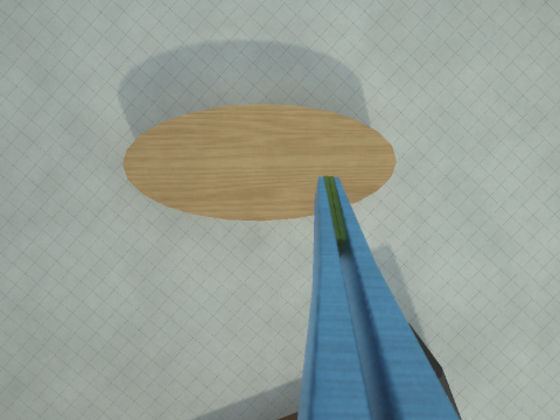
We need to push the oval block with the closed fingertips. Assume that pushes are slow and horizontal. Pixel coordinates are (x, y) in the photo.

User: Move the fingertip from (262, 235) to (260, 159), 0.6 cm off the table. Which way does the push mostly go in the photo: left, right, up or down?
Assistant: up

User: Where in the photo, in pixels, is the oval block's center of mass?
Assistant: (260, 160)

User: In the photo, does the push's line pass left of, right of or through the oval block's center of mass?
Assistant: Through it

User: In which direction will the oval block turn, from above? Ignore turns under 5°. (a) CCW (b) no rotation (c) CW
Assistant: b
